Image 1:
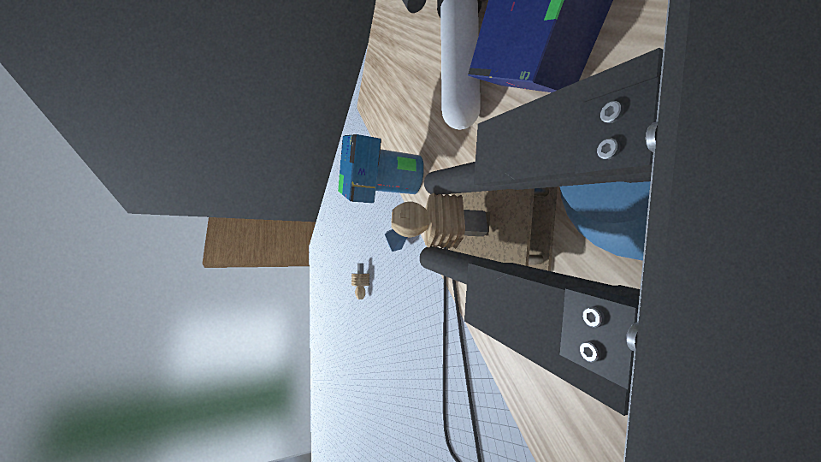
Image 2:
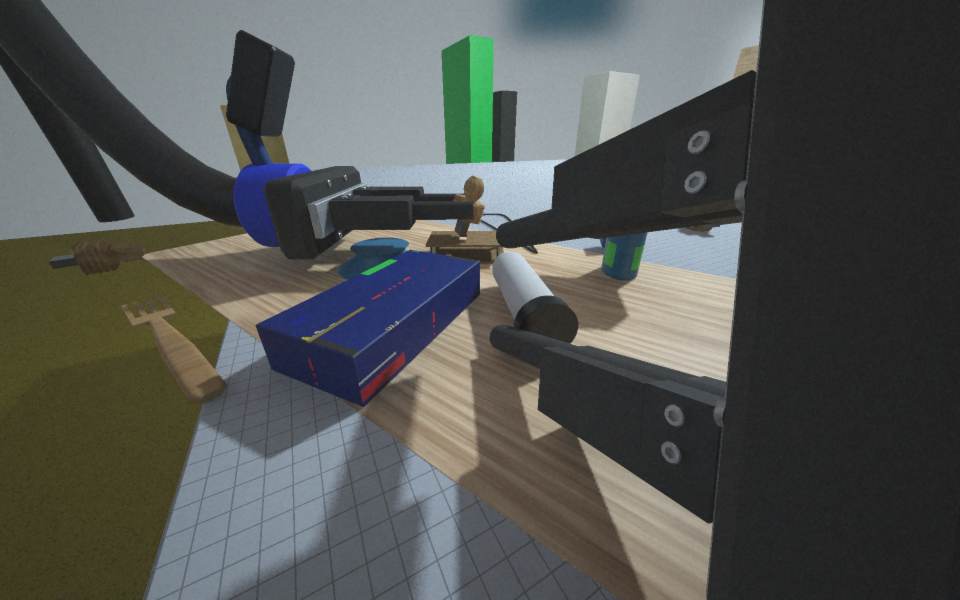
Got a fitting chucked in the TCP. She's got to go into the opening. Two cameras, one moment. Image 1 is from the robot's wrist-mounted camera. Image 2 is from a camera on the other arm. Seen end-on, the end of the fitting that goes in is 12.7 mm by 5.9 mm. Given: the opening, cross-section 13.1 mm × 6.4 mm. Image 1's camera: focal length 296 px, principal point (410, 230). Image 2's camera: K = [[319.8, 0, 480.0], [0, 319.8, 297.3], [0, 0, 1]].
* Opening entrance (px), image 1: (485, 223)
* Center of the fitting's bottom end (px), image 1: (484, 223)
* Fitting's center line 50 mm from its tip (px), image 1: (391, 218)
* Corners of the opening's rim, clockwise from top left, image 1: (482, 211), (490, 211), (488, 235), (481, 234)
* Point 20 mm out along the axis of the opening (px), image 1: (455, 221)
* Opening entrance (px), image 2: (463, 237)
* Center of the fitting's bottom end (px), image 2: (459, 233)
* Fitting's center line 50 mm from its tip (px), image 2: (477, 177)
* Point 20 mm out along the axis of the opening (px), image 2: (462, 214)
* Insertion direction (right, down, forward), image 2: [0.00, 0.89, 0.45]
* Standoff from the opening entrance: 3 mm
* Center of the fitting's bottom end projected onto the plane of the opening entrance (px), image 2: (459, 237)
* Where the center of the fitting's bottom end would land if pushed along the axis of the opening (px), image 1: (489, 224)

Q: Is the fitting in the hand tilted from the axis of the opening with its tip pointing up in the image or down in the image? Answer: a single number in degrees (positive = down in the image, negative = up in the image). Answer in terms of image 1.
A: 0

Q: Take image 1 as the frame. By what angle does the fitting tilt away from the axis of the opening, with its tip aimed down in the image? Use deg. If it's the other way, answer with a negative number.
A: 0

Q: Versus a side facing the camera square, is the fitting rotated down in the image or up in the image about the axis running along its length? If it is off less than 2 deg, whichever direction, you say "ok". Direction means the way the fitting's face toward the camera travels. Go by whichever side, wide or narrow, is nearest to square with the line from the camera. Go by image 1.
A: Up

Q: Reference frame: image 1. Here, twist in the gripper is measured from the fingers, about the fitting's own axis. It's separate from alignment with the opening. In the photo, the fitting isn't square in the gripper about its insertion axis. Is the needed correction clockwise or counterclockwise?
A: Clockwise

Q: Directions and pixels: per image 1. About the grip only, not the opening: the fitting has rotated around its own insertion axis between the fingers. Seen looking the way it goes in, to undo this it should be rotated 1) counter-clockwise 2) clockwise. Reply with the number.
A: 2

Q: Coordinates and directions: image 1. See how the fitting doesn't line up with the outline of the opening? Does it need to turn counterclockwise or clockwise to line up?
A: clockwise

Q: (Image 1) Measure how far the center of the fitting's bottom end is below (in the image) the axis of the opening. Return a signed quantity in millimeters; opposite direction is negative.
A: 0

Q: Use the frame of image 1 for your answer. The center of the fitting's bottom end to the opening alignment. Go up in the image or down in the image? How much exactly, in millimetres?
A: 0 mm

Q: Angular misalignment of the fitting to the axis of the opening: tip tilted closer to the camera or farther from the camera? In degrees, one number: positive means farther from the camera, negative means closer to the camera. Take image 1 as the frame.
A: -18

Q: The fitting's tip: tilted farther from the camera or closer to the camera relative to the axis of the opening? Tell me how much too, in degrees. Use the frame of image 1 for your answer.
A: Closer, 18 deg

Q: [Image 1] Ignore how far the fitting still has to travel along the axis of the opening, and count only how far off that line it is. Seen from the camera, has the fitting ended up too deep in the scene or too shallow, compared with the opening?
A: Too shallow
